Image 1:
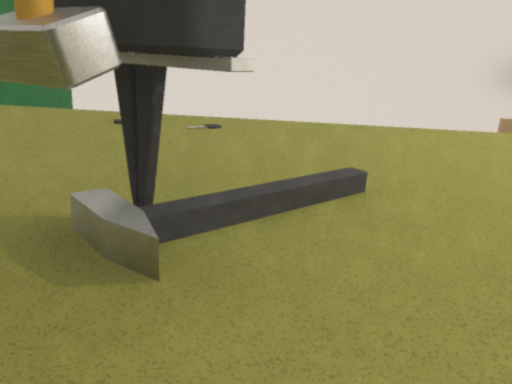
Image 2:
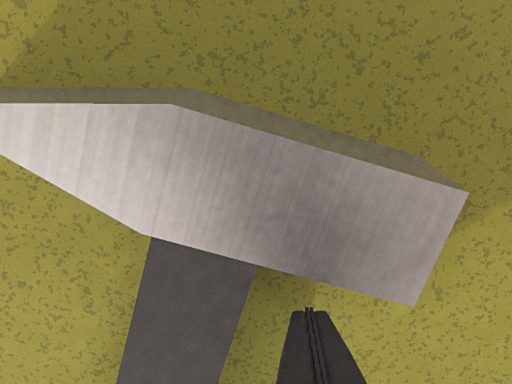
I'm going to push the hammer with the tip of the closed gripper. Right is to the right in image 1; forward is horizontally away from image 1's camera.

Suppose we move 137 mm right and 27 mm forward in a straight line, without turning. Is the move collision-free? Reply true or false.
false
